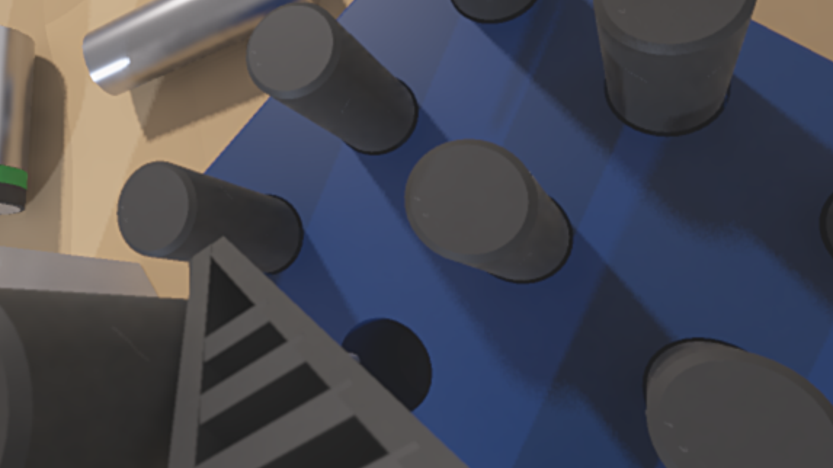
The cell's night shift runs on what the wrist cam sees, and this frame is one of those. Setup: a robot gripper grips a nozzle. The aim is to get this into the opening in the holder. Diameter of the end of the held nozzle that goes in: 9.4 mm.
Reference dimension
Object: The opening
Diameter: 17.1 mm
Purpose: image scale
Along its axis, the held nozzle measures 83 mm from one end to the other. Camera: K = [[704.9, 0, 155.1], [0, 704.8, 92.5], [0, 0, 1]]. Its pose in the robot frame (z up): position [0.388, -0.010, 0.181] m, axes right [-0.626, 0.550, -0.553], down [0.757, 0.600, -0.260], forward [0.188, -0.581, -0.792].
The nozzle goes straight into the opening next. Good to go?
Yes. It's lined up and straight, so guide it straight in.
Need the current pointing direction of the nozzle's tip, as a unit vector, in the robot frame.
[0.00, 0.00, -1.00]
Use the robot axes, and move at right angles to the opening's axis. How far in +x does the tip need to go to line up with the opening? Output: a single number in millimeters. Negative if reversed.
2.9
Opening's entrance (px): (383, 366)
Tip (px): (353, 360)
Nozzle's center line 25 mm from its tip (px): (290, 368)
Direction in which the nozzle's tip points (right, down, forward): [0.55, 0.26, 0.79]
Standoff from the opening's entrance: 22.8 mm
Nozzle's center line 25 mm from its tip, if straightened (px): (289, 368)
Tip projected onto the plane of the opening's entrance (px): (394, 355)
